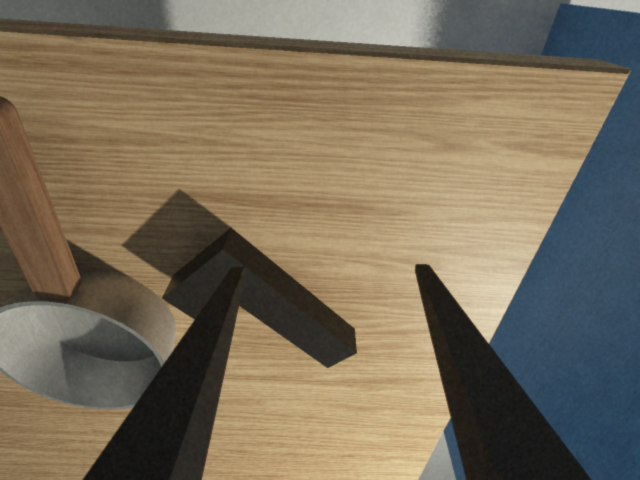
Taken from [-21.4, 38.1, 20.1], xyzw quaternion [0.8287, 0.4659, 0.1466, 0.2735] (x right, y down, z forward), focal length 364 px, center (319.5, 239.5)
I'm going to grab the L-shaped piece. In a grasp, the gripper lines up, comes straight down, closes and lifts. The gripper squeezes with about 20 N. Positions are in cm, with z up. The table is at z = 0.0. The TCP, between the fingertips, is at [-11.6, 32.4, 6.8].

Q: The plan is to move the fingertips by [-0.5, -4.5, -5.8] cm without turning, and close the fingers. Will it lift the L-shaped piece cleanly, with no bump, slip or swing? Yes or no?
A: No

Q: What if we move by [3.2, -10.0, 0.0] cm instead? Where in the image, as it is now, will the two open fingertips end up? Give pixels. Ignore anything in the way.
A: [148, 367] and [281, 366]

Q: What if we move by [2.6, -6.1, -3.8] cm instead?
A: [207, 293] and [331, 291]

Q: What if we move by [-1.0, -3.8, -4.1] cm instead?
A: [195, 237] and [333, 235]

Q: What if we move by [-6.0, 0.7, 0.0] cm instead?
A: [163, 162] and [370, 158]

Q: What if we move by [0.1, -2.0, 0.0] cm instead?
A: [214, 285] and [377, 283]

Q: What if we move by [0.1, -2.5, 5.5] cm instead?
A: [169, 391] and [383, 390]

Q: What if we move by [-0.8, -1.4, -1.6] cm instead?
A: [219, 249] and [376, 247]
